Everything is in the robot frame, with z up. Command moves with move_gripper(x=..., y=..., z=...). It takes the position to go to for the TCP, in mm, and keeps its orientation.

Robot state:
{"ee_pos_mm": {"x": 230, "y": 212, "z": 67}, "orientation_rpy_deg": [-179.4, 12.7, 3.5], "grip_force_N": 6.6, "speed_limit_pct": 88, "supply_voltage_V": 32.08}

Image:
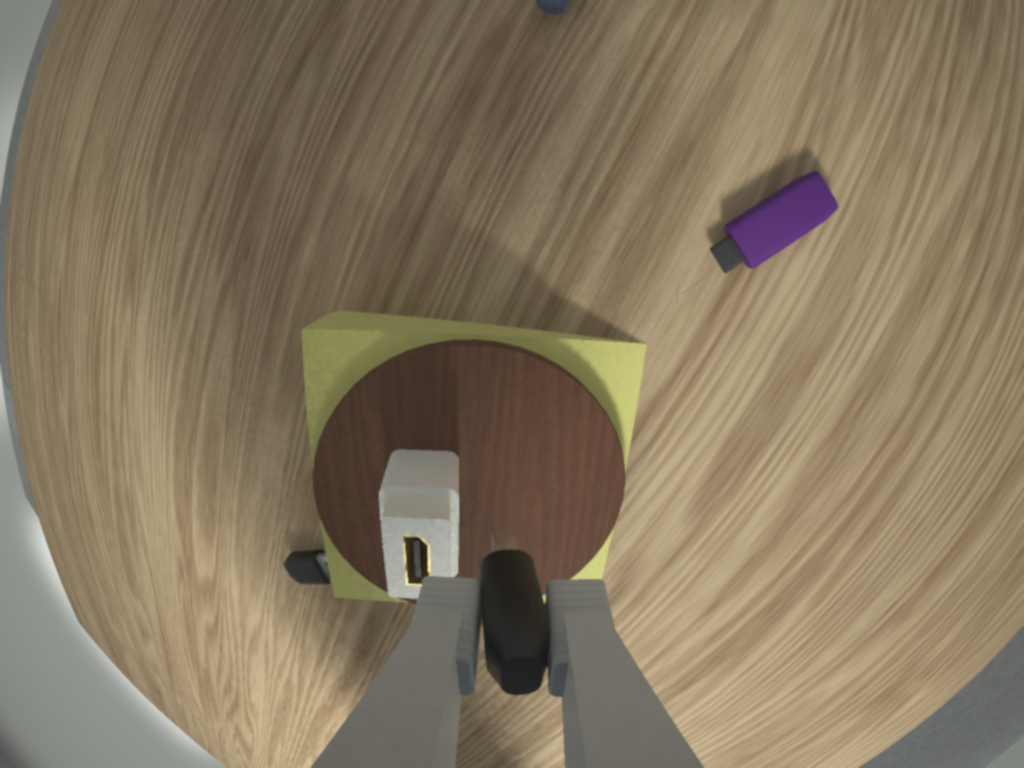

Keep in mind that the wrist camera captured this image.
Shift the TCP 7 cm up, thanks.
move_gripper(x=230, y=212, z=137)
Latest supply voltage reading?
32.08 V
